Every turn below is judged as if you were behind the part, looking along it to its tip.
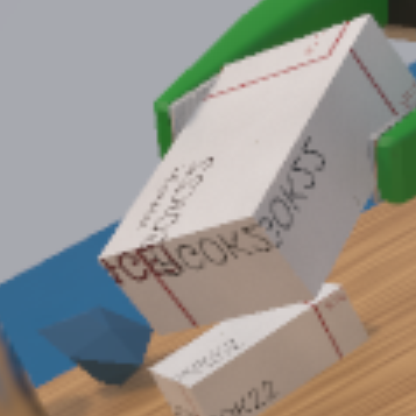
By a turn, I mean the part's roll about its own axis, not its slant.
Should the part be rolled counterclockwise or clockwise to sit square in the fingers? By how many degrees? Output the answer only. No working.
23 deg counterclockwise

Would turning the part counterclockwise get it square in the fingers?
Yes
